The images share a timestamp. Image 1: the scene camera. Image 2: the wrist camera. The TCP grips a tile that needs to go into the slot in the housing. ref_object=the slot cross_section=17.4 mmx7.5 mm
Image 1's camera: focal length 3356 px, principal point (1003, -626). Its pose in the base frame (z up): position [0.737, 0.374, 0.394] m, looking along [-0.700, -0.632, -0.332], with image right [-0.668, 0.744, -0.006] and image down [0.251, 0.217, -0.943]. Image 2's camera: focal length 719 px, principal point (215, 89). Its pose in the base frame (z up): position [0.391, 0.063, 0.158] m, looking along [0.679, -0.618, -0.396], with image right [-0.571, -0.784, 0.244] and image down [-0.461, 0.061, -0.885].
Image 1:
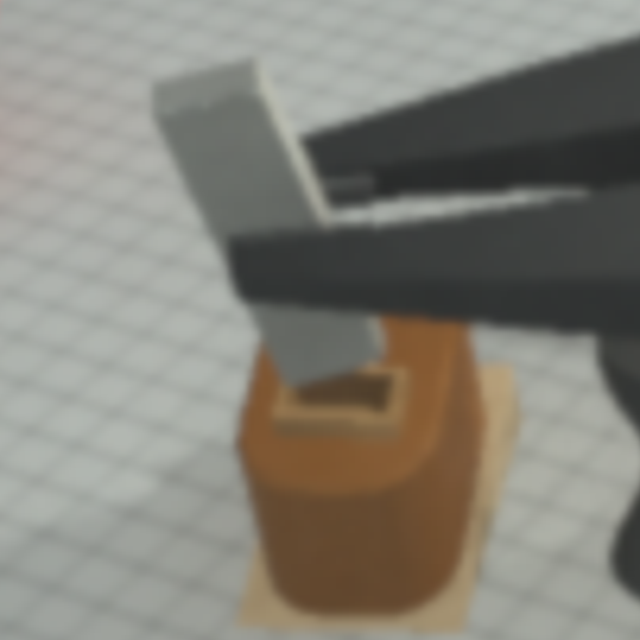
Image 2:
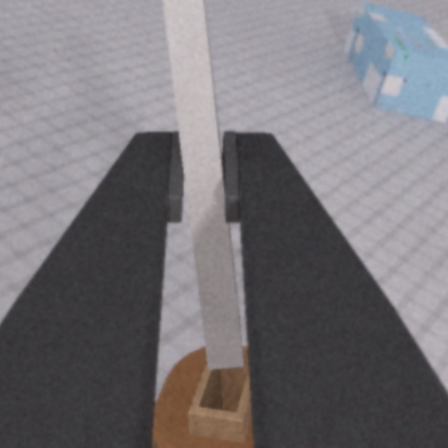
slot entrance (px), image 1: (339, 390)
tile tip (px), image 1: (334, 358)
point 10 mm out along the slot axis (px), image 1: (331, 352)
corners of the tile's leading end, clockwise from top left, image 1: (283, 354), (381, 328), (385, 362), (286, 388)
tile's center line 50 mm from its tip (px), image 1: (250, 181)
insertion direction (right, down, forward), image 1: [0.02, 0.80, 0.59]
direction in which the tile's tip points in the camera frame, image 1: [0.13, 0.74, 0.66]
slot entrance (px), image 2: (227, 377)
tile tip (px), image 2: (225, 344)
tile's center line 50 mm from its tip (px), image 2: (197, 100)
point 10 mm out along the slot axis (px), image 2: (225, 337)
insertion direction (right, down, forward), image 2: [0.04, 0.94, 0.34]
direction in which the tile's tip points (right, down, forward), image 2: [0.11, 0.97, 0.22]
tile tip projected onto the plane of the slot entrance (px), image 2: (227, 378)
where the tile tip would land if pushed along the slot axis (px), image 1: (341, 390)
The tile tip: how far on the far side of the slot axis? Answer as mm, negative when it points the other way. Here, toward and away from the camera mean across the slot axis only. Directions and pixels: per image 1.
-0.1
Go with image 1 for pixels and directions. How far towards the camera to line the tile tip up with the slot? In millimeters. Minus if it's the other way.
-0.1
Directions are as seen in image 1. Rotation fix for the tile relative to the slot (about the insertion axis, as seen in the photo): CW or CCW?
CW
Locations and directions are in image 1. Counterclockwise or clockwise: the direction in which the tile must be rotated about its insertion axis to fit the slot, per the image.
clockwise
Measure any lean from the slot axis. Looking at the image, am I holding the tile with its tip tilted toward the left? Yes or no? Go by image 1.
No
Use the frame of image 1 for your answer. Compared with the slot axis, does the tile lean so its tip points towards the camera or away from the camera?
away
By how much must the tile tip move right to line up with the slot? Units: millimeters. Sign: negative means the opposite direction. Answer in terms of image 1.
-0.3
